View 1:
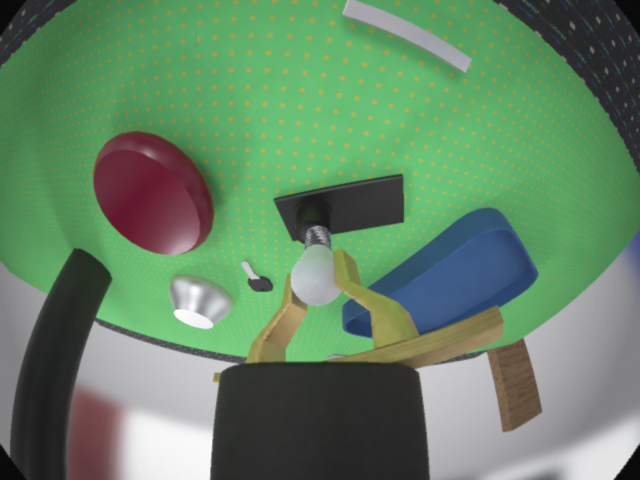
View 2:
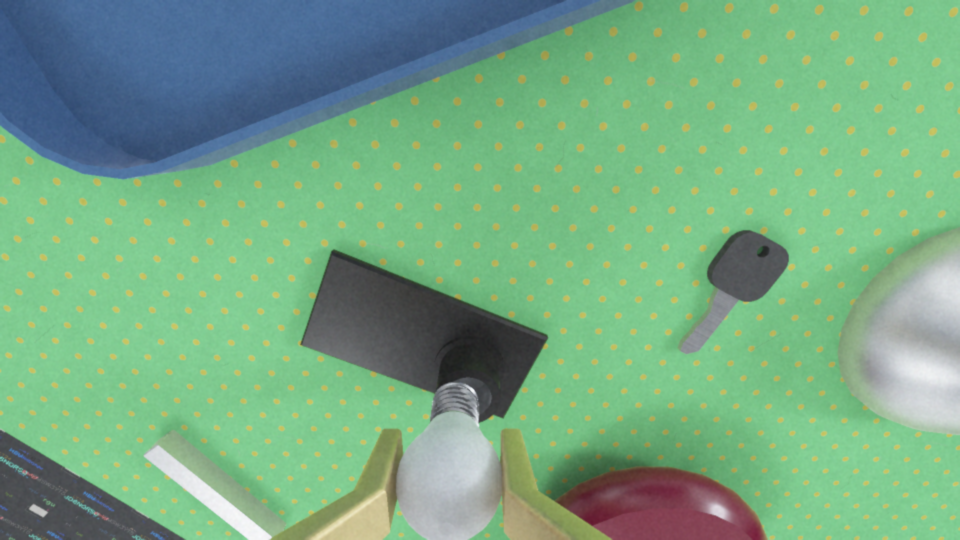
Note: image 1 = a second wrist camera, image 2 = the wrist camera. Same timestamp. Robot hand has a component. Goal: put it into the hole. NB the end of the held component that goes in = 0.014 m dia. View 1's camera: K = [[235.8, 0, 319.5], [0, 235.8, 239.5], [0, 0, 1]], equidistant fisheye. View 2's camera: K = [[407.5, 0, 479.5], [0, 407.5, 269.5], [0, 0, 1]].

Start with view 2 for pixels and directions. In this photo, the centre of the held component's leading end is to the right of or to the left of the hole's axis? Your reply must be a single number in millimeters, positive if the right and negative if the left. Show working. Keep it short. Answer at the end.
Leading end at (455, 400), hole at (468, 397)
Gap along the axis ≈ 2.2 mm
Pushed straight in, it lands at (456, 395)
Its miss has a component of 12.0 px to the left
Scale that way ≈ 3.24 px/mm
Offset = 12.0 / 3.24 = 3.7 mm
So: -3.7

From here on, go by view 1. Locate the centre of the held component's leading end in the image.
(318, 234)

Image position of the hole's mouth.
(312, 233)

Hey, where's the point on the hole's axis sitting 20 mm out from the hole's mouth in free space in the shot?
(311, 261)

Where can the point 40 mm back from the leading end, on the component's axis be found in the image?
(316, 298)

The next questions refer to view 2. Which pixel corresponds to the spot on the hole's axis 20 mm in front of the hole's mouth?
(466, 445)

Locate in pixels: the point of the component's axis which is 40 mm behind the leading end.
(446, 520)

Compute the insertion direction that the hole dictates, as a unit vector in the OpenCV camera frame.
[0.00, -0.33, 0.94]

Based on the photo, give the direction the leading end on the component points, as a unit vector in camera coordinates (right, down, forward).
[-0.01, -0.33, 0.94]

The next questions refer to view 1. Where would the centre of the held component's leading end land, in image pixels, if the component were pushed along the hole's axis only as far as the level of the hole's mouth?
(318, 231)
